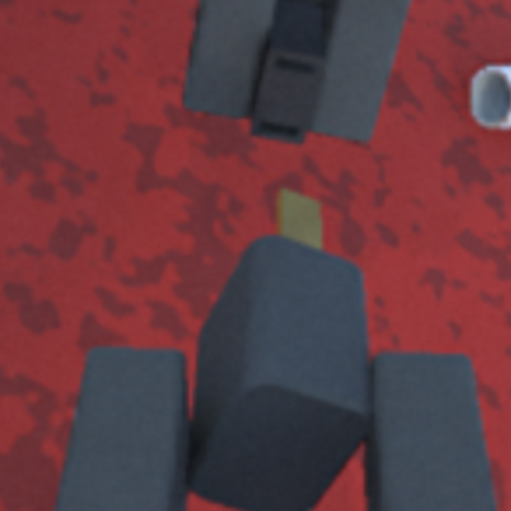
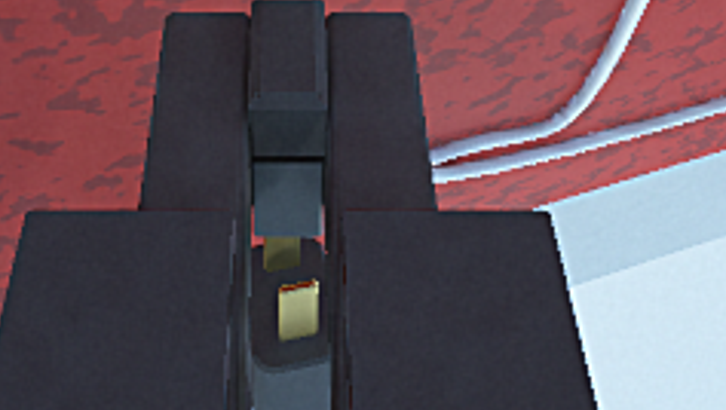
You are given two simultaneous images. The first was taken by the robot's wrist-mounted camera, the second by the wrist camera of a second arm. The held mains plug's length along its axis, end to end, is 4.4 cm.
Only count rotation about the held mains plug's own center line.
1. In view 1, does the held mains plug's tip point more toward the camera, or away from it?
away
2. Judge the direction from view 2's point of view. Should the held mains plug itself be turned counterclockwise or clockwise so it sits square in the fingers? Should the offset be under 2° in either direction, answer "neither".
clockwise
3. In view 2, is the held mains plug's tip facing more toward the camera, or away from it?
toward
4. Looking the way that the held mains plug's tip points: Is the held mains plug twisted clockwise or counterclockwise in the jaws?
clockwise
